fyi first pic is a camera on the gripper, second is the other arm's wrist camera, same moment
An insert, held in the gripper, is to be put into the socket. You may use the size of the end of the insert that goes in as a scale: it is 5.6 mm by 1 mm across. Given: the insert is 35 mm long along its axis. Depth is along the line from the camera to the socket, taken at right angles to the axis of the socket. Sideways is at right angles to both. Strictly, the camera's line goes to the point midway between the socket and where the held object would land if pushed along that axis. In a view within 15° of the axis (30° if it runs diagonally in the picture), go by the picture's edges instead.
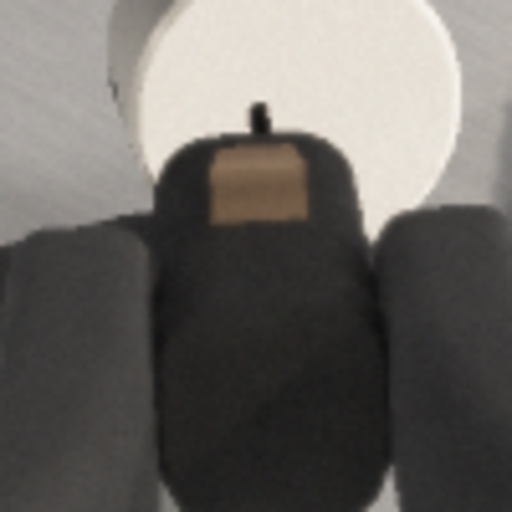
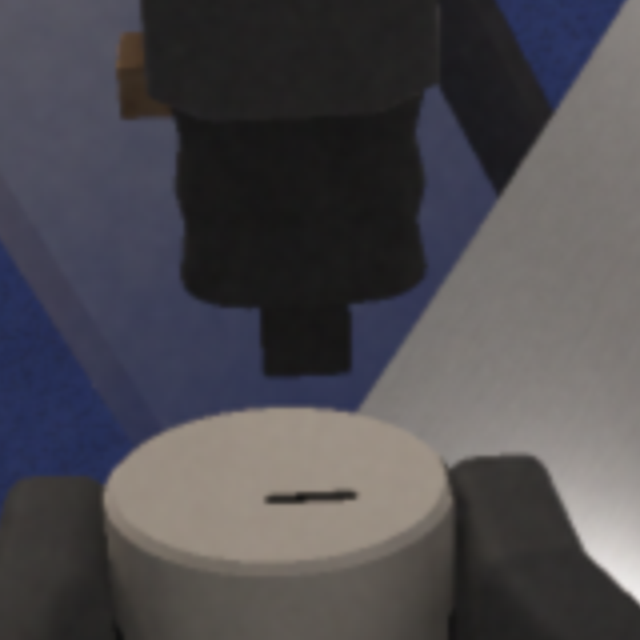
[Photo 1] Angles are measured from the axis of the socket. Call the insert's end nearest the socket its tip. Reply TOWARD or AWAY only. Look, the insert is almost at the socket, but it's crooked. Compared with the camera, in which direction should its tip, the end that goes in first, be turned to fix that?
TOWARD
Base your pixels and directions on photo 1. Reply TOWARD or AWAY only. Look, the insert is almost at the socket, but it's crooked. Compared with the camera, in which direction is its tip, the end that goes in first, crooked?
AWAY
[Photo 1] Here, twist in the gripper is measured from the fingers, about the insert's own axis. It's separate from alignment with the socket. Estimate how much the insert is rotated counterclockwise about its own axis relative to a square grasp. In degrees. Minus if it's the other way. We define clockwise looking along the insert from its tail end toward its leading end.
0
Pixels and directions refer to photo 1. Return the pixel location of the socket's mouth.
(261, 143)
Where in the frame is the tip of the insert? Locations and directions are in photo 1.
(253, 196)
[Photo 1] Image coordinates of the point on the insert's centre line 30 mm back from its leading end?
(270, 385)
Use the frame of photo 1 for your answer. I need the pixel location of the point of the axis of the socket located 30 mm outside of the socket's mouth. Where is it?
(343, 308)
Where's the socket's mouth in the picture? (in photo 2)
(311, 497)
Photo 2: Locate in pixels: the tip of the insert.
(307, 372)
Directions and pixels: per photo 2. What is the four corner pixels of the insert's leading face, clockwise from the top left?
(262, 370), (351, 366), (352, 374), (263, 379)
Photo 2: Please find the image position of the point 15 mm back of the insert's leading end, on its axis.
(298, 159)
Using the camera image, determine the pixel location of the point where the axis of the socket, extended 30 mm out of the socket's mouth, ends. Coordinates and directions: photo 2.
(295, 60)
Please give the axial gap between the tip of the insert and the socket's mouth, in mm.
10.1 mm
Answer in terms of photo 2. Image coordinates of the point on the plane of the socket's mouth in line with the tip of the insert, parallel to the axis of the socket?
(312, 512)
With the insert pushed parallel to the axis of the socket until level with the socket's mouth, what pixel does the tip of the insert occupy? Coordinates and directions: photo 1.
(230, 146)
